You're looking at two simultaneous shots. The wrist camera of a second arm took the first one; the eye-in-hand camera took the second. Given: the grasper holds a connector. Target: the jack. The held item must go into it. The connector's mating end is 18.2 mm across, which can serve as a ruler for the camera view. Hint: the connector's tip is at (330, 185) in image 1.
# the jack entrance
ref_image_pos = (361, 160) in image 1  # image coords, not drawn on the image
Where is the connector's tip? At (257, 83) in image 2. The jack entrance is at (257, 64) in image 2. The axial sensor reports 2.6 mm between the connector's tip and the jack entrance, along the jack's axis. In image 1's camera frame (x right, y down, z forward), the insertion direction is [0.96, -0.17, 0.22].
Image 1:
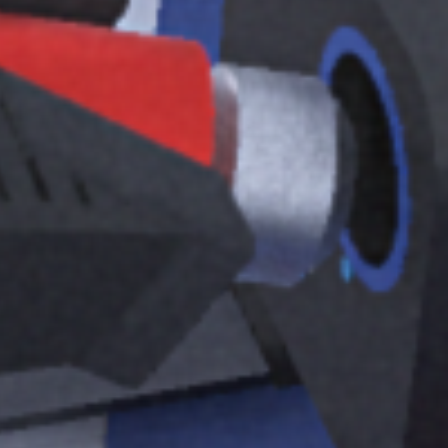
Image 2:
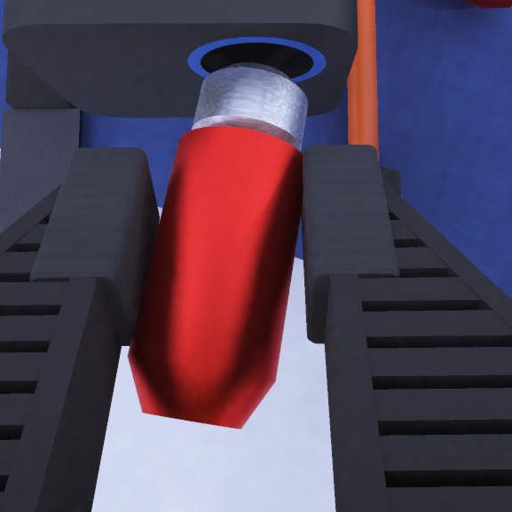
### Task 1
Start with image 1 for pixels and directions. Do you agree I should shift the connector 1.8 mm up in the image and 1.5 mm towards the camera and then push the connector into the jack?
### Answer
No. Swing the connector's rear end 16 deg down in the image, pivoting on its tip. Then make that move, and push it straight in.
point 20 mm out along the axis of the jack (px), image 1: (139, 194)
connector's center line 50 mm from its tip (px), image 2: (198, 387)
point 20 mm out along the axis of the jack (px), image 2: (256, 182)
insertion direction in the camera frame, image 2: [0.00, -0.99, 0.15]
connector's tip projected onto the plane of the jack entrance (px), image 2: (257, 69)
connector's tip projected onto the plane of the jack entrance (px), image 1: (359, 181)
